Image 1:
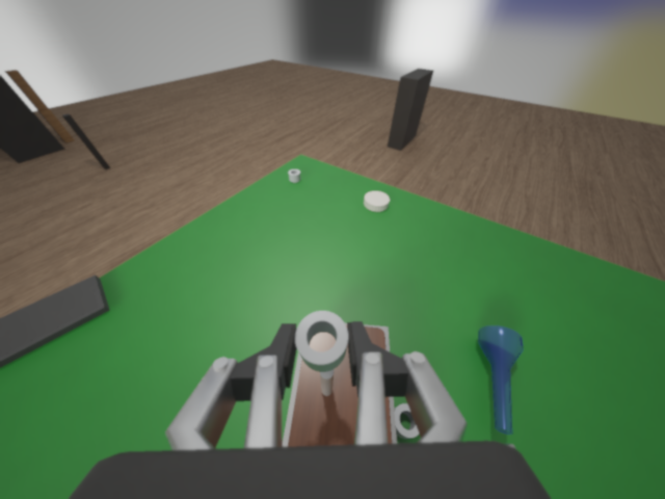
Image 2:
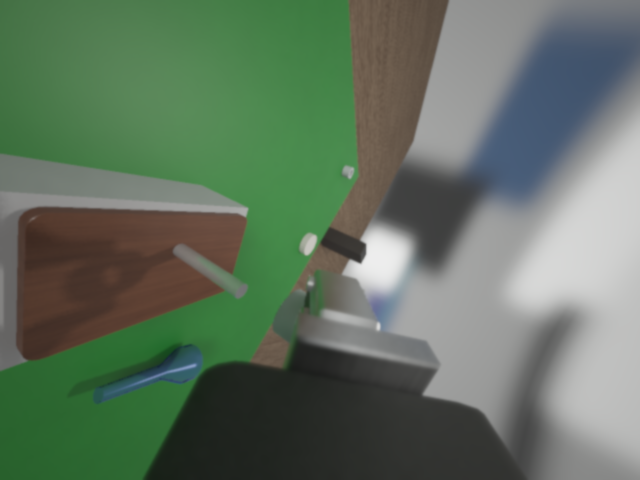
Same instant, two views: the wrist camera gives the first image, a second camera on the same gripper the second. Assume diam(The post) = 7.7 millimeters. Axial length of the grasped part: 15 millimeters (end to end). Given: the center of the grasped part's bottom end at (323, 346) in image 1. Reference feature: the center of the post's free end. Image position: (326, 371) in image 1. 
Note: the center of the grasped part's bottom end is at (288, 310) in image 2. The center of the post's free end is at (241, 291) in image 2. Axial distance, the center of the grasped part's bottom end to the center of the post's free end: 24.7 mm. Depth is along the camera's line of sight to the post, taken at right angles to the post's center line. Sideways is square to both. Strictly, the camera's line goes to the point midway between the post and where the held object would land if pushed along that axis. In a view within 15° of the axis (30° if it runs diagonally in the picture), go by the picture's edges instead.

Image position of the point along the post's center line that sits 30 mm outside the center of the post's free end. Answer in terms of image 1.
(326, 352)
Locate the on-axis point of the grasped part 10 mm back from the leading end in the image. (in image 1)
(322, 339)
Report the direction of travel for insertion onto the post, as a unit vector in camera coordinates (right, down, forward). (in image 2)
[-0.85, -0.41, 0.34]
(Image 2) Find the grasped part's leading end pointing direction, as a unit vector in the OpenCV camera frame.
[-0.83, -0.39, 0.39]
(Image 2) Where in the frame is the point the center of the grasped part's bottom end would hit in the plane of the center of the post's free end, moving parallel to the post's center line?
(249, 285)
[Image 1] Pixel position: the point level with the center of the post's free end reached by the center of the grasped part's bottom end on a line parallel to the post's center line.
(323, 361)
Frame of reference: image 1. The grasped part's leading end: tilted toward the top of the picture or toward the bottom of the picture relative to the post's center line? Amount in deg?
3° up
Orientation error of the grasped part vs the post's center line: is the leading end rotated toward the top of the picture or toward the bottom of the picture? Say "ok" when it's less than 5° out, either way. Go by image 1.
ok
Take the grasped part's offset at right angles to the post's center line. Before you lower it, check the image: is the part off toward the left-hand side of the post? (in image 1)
Yes
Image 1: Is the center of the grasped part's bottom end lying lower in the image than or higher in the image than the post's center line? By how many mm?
4.6 mm higher
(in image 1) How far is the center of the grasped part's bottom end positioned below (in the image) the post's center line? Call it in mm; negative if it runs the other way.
-4.6
